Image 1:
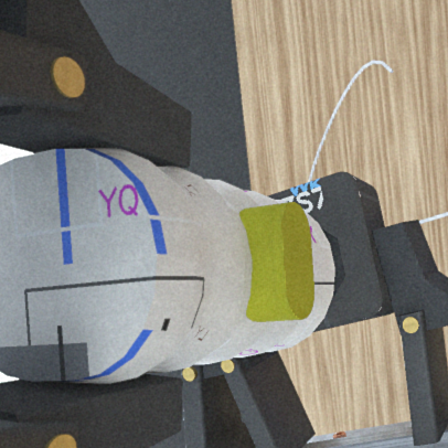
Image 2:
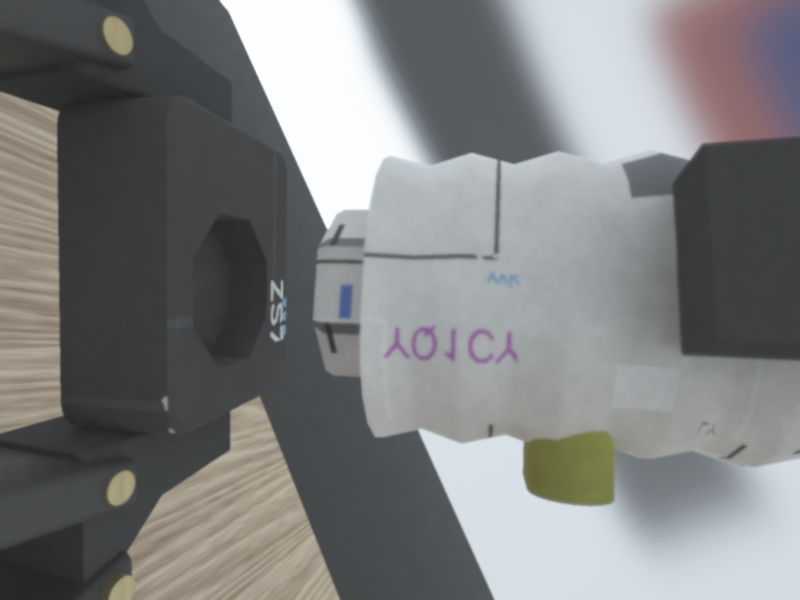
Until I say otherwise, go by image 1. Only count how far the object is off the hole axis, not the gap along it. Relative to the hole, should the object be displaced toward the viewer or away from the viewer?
Away from the viewer
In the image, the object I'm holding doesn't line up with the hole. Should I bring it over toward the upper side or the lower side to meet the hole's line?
upper
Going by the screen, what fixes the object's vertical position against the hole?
Bring it higher
